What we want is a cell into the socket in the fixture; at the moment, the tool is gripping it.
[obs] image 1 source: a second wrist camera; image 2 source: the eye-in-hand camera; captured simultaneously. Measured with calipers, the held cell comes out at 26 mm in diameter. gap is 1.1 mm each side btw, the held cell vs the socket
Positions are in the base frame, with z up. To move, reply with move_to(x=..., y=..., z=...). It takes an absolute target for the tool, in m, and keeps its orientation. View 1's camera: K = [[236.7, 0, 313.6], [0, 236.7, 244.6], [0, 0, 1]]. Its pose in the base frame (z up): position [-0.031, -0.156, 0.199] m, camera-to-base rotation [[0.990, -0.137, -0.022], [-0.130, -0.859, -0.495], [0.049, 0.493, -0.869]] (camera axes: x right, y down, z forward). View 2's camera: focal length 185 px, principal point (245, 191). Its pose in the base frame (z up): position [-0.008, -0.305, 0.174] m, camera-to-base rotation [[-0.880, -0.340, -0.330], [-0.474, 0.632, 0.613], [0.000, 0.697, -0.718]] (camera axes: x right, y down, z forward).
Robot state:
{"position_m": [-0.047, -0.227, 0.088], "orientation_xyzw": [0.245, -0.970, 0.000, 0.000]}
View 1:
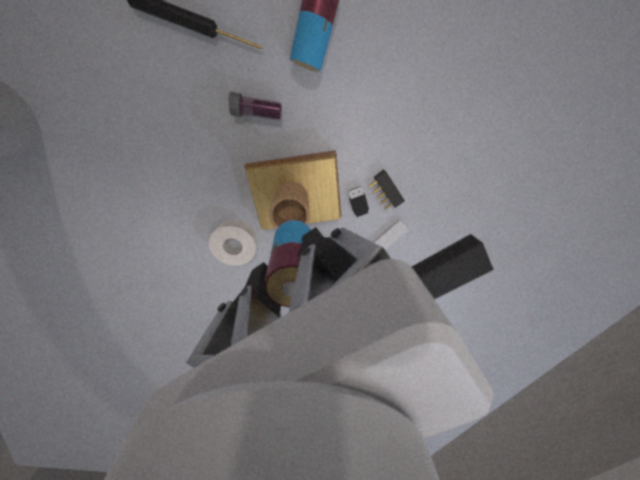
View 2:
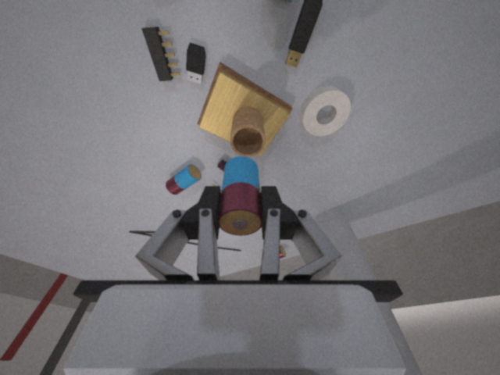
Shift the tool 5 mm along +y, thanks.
move_to(x=-0.047, y=-0.222, z=0.088)
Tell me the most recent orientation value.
[0.245, -0.970, 0.000, 0.000]
